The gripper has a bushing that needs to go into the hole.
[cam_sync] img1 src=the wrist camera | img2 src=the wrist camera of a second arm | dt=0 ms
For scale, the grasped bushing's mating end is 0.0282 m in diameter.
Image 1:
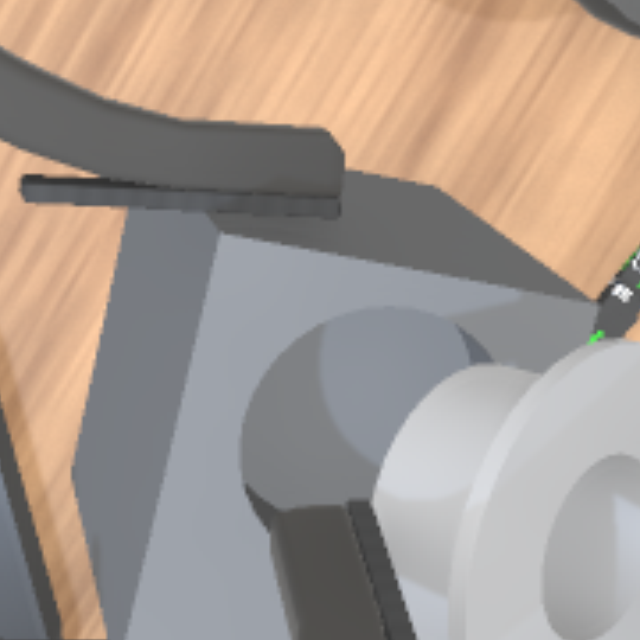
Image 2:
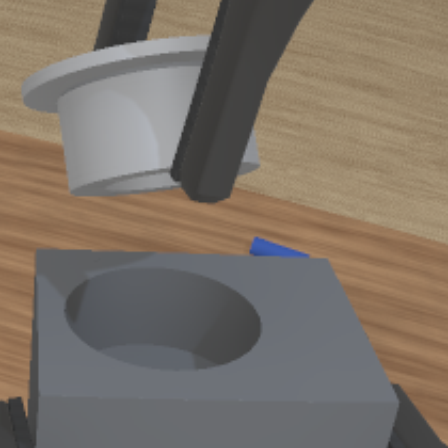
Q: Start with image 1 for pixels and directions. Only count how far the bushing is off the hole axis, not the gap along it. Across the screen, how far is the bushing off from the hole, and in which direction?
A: 3.6 mm to the right
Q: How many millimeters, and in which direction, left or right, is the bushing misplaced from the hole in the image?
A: 3.6 mm, right
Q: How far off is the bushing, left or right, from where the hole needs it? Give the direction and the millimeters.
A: 3.6 mm right
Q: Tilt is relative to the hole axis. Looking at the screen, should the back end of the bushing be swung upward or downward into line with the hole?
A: downward
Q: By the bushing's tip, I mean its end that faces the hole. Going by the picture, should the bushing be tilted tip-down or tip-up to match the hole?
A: tip-up
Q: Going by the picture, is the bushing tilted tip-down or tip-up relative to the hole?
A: tip-down
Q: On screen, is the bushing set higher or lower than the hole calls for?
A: higher
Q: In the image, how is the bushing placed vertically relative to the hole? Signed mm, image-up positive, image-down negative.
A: +0.6 mm
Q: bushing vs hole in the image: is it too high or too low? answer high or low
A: high
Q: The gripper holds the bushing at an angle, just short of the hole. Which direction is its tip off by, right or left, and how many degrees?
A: Left, 32 degrees
